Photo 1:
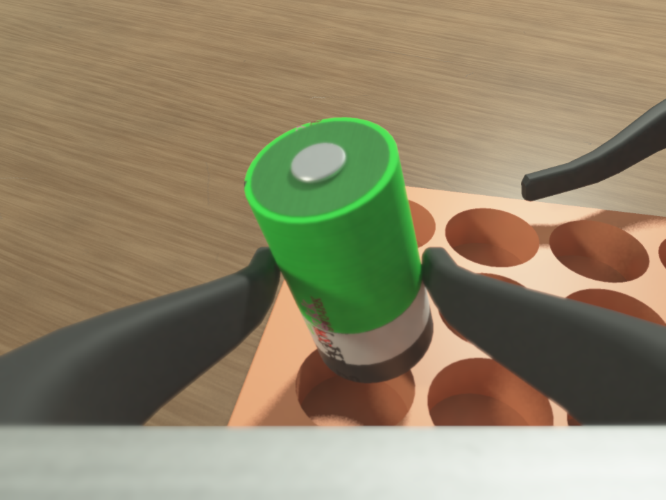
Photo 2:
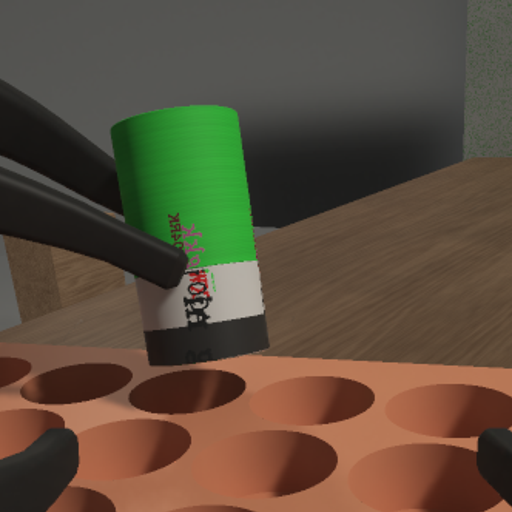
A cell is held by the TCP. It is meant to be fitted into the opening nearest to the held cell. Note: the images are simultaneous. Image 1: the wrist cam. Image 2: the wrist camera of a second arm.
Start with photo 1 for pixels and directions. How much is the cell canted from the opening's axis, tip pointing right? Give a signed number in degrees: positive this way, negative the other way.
13
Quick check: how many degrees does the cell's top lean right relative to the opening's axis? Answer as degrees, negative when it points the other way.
-13
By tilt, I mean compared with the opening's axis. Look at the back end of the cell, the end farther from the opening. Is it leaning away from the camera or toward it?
Toward it
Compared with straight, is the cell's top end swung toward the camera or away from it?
The top end is swung toward the camera.
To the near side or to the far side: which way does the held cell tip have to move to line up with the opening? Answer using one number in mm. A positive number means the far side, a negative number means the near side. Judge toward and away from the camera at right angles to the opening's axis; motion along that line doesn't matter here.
-9.4
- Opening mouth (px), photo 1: (355, 383)
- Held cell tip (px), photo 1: (374, 331)
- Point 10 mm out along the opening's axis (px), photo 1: (356, 361)
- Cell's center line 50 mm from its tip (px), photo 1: (331, 203)
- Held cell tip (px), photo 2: (209, 356)
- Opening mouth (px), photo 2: (187, 390)
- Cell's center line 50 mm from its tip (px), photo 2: (180, 166)
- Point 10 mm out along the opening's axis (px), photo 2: (183, 357)
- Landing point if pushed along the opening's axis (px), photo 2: (214, 397)
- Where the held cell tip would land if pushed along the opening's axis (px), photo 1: (372, 358)
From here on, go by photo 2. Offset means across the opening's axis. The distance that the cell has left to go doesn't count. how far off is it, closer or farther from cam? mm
closer, 7.5 mm
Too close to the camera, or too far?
Too close.
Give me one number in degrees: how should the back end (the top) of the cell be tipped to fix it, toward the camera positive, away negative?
+15°
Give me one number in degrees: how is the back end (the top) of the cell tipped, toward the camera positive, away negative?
-15°
